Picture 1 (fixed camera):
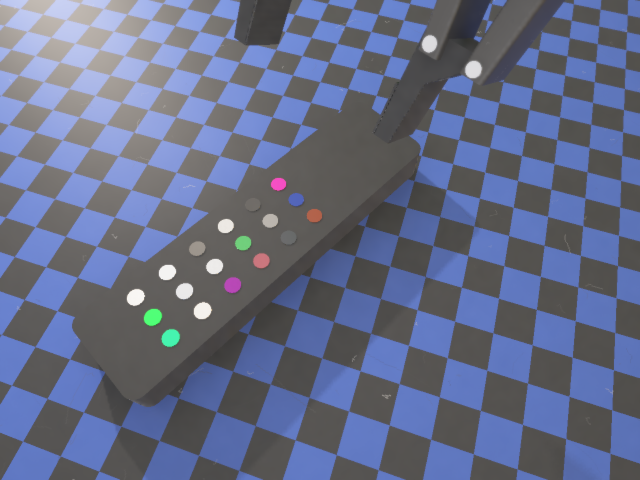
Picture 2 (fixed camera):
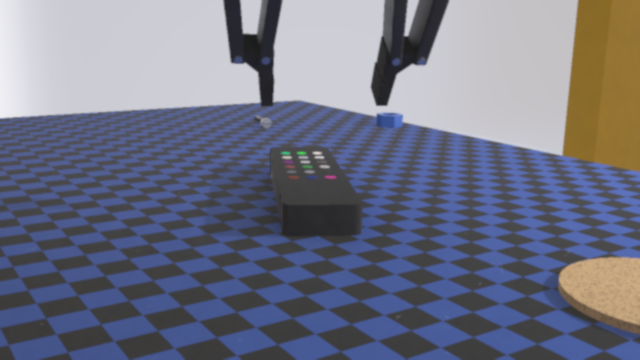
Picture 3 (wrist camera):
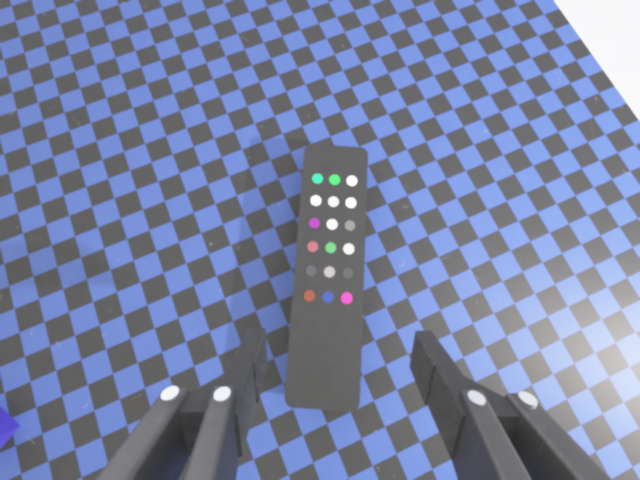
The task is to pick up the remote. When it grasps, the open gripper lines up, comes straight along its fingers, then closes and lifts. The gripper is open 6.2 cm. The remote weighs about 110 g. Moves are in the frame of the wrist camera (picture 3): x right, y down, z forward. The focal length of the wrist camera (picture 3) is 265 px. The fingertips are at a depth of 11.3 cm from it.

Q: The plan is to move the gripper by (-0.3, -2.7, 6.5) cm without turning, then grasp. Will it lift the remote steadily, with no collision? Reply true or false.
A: true

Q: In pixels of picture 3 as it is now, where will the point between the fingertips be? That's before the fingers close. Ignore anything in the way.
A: (328, 268)

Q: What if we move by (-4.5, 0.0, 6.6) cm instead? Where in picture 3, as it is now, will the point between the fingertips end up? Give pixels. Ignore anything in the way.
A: (266, 307)

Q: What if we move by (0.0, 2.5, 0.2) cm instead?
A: (339, 403)

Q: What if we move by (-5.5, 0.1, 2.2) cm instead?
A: (228, 333)

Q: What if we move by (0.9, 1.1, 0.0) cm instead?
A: (361, 373)
